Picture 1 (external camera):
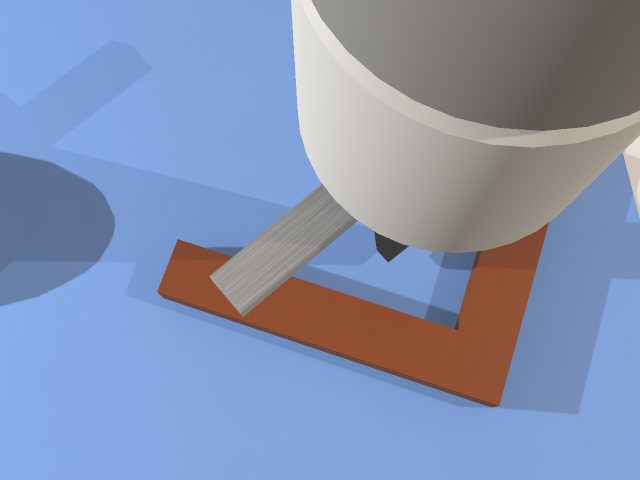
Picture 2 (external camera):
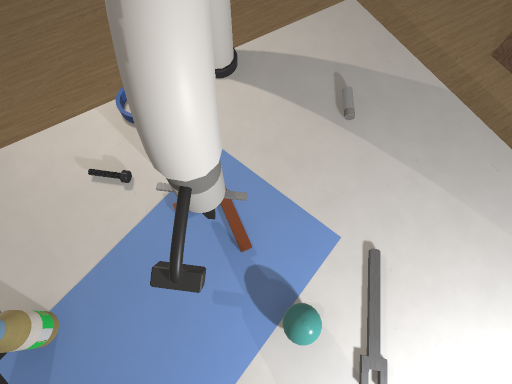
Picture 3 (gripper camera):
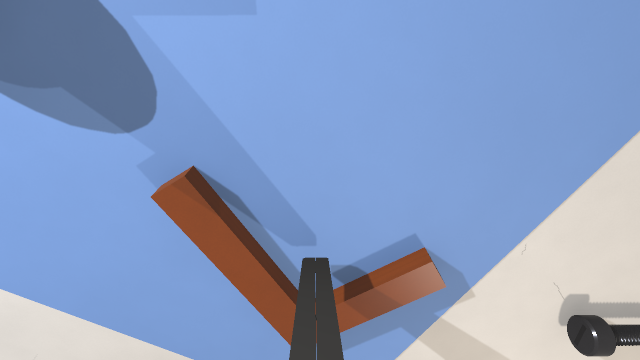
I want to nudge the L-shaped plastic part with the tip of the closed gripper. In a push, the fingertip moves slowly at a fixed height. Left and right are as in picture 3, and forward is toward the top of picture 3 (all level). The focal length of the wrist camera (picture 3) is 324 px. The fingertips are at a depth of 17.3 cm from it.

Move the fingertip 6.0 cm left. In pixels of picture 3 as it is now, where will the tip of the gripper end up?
(201, 262)

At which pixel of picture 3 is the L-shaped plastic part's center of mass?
(298, 279)

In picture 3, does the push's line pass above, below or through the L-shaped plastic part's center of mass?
Above it

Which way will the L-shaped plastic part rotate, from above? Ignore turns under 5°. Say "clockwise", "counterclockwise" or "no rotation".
counterclockwise

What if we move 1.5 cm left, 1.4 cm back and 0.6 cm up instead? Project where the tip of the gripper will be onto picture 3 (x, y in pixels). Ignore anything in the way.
(288, 289)
